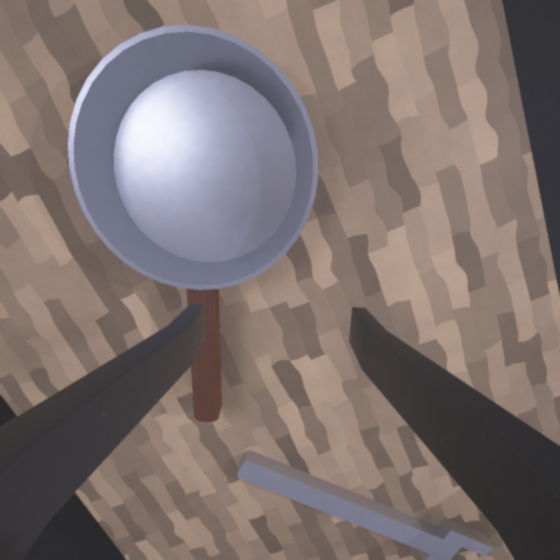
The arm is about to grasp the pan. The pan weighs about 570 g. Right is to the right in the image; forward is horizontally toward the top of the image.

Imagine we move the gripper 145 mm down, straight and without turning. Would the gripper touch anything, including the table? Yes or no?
Yes

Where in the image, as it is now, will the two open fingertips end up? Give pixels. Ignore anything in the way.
(242, 254) and (315, 256)

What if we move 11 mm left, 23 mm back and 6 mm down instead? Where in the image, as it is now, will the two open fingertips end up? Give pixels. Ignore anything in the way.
(187, 361) and (321, 364)

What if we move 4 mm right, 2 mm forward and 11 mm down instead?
(218, 308) and (354, 311)

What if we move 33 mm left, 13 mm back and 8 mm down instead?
(139, 340) and (274, 343)

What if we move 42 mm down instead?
(221, 291) and (334, 293)

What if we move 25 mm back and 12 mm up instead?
(201, 388) and (352, 391)

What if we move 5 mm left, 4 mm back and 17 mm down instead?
(202, 315) and (332, 318)

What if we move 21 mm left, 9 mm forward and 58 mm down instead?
(190, 269) and (296, 271)

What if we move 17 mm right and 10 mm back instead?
(245, 342) and (388, 345)
